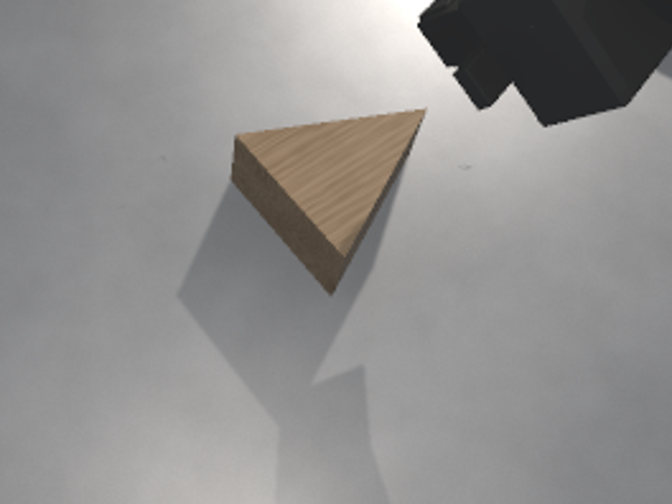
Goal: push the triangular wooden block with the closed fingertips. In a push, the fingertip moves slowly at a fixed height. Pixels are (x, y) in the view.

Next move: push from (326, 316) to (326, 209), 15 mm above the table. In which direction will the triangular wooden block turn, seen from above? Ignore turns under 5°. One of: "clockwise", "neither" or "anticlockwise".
anticlockwise
